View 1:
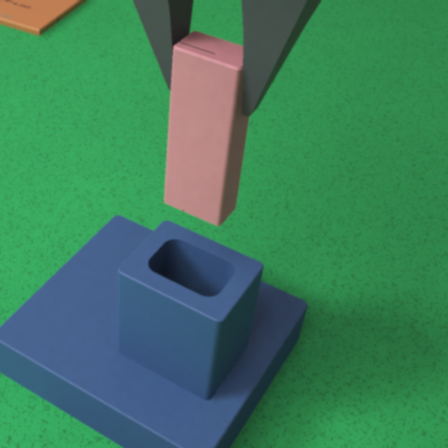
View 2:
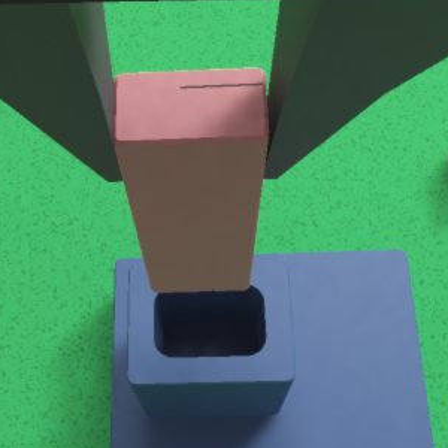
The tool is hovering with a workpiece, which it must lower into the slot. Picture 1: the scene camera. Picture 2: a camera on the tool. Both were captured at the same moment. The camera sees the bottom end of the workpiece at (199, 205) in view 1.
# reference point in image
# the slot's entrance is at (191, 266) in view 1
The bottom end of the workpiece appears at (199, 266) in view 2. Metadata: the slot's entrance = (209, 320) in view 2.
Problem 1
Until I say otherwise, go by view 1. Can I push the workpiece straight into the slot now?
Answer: Yes. It's lined up and straight, so push it straight in.
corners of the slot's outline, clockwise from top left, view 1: (171, 235), (240, 267), (213, 301), (142, 266)
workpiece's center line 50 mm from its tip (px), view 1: (214, 63)
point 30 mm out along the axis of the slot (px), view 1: (198, 200)
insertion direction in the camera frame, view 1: [-0.02, 0.73, 0.68]
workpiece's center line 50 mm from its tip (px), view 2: (190, 124)
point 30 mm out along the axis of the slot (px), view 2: (207, 274)
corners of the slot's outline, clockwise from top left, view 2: (153, 286), (263, 283), (267, 355), (153, 358)
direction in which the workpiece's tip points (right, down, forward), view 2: [0.05, 0.34, 0.94]
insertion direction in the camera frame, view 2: [0.06, 0.34, 0.94]
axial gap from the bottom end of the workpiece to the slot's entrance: 29.9 mm
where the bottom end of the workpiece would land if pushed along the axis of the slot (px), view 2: (203, 313)
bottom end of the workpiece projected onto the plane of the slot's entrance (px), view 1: (192, 271)
